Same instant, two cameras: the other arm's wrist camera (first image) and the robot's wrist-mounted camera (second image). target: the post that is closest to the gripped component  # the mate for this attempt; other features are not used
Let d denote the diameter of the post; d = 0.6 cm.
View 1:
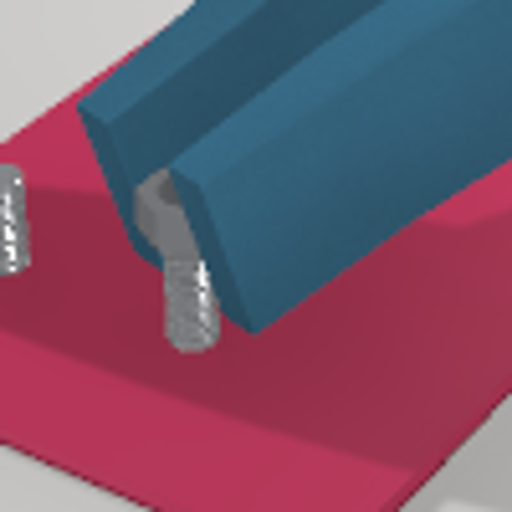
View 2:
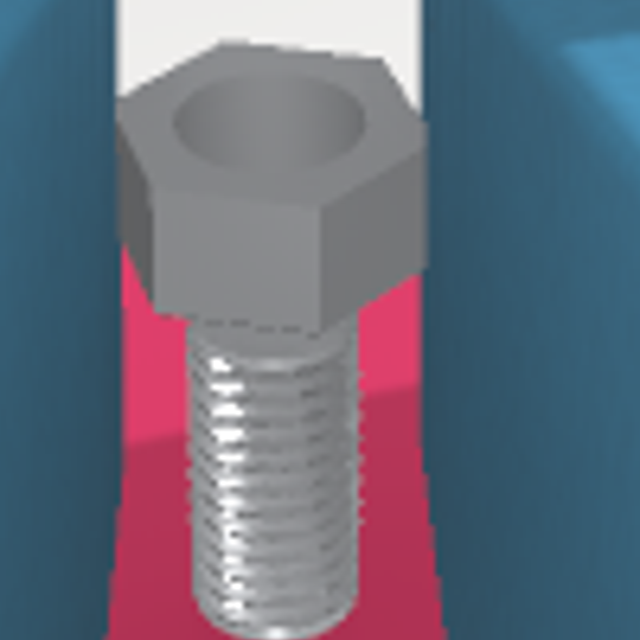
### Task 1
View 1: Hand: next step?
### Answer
It's lined up and straight, so guide it straight on.
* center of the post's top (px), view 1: (189, 248)
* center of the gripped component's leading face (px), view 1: (188, 229)
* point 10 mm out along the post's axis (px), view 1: (186, 170)
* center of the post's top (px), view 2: (272, 315)
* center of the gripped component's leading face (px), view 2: (271, 251)
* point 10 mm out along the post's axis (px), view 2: (270, 61)
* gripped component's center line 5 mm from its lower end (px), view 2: (270, 124)
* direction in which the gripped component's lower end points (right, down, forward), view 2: [0.00, 0.88, 0.47]
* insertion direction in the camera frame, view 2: [0.00, 0.88, 0.47]
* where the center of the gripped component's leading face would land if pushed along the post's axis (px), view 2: (272, 313)
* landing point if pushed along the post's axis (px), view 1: (189, 249)
